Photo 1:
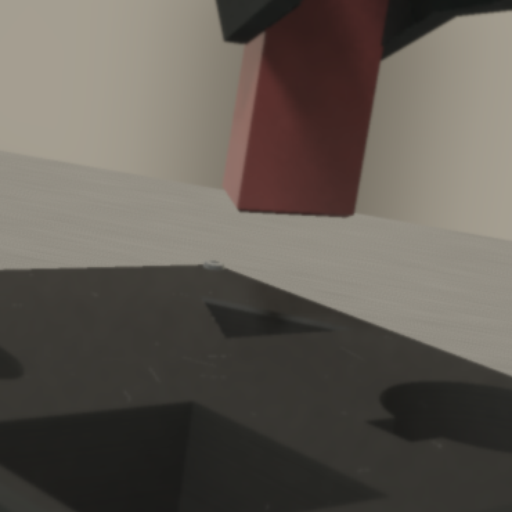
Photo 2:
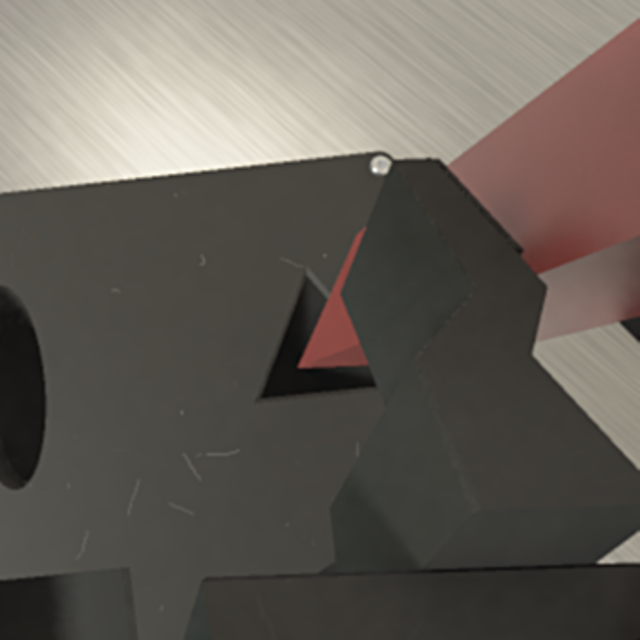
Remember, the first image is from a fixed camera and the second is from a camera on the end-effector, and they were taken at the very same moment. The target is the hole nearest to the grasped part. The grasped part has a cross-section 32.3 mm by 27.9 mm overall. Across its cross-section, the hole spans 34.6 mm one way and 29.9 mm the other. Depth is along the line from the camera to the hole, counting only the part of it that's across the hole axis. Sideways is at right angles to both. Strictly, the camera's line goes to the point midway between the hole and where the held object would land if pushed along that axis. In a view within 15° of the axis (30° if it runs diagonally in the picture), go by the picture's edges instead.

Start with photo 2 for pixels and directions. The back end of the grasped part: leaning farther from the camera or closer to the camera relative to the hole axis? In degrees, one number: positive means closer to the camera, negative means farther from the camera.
-1

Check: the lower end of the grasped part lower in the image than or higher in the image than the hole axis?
higher

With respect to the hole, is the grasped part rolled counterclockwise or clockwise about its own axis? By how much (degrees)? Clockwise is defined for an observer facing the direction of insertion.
clockwise, 4 deg

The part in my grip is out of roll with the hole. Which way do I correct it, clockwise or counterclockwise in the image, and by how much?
Counterclockwise, by 4°.
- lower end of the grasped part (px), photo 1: (270, 207)
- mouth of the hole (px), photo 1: (260, 320)
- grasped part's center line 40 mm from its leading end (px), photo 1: (300, 24)
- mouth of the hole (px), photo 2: (323, 350)
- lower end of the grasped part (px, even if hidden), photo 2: (368, 320)
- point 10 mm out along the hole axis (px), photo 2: (340, 343)
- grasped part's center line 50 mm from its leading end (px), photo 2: (557, 235)
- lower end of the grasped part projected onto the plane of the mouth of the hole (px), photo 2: (322, 342)
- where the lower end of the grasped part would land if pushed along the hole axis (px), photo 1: (254, 317)

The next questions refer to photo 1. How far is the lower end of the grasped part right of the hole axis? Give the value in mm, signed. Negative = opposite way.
-1

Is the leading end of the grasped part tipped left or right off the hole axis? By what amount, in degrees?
left, 1 deg
